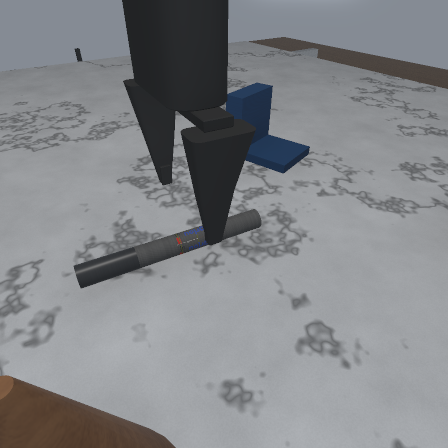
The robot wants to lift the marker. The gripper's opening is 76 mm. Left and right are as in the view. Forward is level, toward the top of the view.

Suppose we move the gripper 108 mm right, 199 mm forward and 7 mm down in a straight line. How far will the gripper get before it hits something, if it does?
About 114 mm
